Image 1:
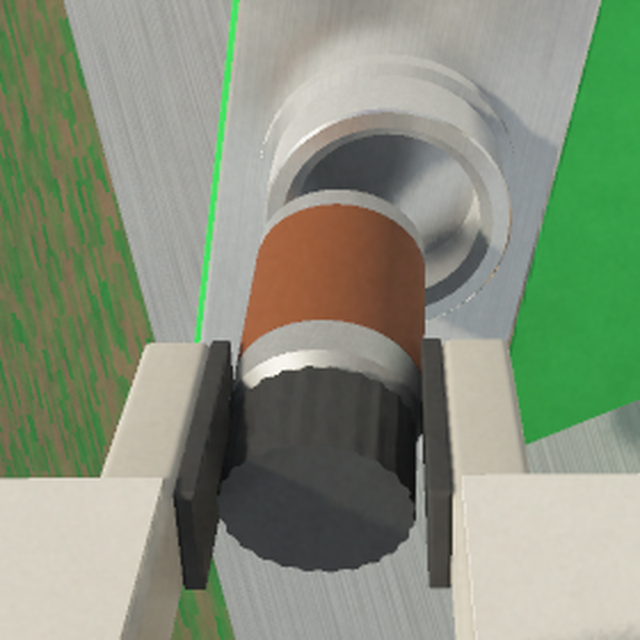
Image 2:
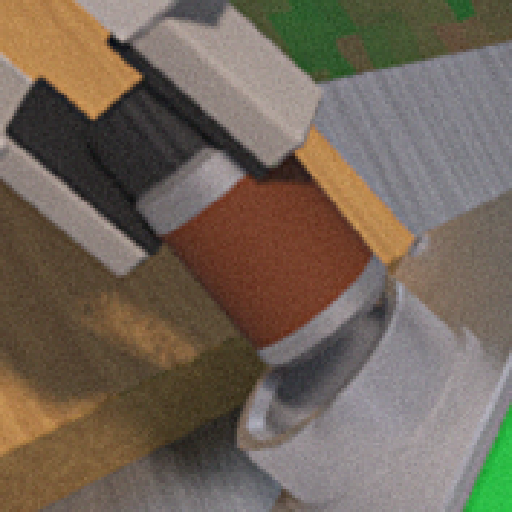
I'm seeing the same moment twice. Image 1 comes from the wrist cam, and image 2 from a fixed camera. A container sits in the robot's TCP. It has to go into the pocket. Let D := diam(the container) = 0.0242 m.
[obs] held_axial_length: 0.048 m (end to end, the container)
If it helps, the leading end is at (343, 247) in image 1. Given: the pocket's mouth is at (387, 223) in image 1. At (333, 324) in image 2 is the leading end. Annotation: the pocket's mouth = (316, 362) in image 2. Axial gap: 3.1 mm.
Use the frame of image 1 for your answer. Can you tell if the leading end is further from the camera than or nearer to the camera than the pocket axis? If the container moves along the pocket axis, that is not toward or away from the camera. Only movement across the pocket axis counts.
Further
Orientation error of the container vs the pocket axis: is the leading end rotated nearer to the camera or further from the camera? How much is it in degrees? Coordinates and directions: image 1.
10° nearer
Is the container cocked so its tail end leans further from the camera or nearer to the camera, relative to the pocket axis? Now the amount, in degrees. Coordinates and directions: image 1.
10° further
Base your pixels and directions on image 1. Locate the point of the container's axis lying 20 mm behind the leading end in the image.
(333, 342)
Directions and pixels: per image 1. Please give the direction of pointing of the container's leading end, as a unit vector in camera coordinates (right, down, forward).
[0.05, -0.61, 0.79]
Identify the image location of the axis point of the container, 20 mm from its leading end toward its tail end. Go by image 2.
(253, 227)
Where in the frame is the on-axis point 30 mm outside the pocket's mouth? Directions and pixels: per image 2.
(179, 239)
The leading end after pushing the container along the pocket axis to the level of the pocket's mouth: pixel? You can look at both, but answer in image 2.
(347, 337)
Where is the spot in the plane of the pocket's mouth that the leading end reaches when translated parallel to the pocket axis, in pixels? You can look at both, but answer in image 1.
(343, 237)
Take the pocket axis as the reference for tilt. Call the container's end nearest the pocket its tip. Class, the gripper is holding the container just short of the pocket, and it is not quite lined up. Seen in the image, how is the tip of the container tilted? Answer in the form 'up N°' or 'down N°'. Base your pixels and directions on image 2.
down 8°
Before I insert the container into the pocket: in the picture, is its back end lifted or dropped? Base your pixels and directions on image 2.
Lifted
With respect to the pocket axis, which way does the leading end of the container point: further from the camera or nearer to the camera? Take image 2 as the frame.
Nearer
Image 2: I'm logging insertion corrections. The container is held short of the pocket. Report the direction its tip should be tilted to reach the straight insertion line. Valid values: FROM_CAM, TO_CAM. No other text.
FROM_CAM
